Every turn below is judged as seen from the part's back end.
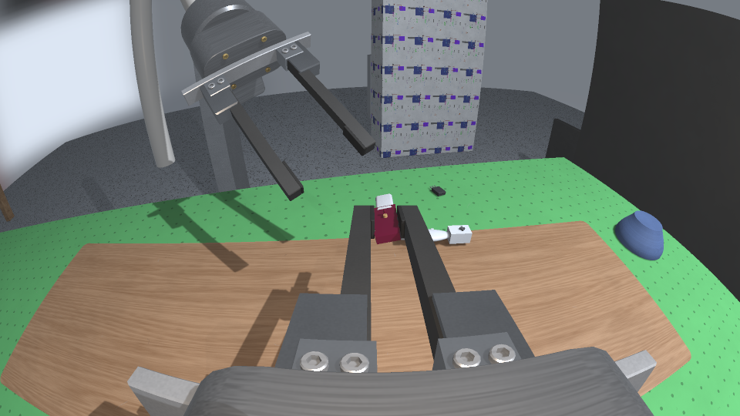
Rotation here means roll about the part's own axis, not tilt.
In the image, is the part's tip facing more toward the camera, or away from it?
away
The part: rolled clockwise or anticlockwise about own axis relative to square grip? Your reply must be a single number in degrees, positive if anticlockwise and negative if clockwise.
12
